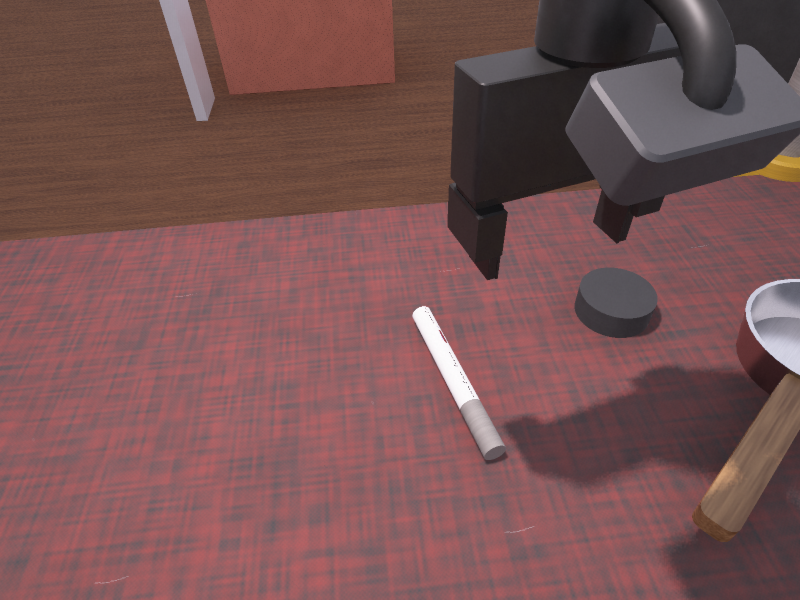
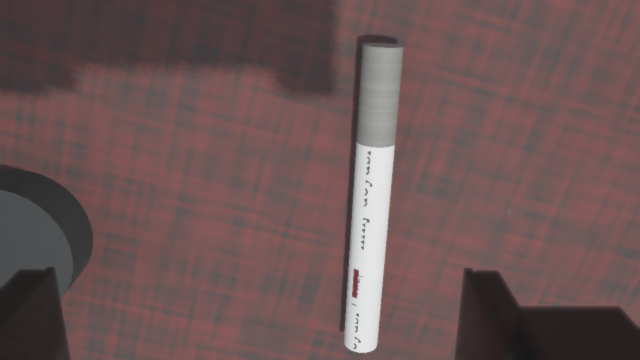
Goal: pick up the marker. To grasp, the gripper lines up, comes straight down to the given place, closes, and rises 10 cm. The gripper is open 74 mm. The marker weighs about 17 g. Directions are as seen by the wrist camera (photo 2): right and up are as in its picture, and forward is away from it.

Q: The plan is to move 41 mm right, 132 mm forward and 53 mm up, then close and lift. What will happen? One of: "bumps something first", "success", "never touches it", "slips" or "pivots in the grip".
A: success
